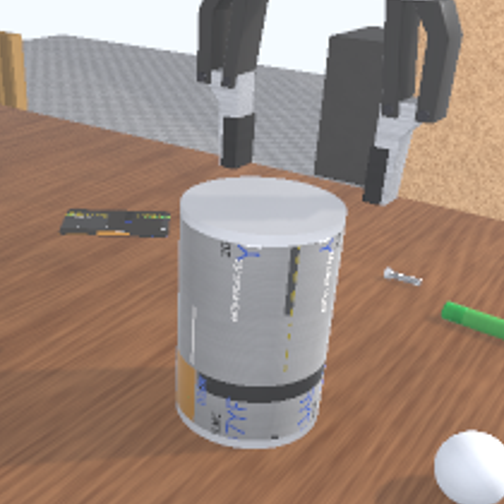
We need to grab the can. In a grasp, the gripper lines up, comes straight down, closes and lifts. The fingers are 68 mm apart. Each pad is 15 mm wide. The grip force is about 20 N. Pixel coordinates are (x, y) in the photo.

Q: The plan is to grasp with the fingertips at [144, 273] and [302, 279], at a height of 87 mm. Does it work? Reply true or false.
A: false
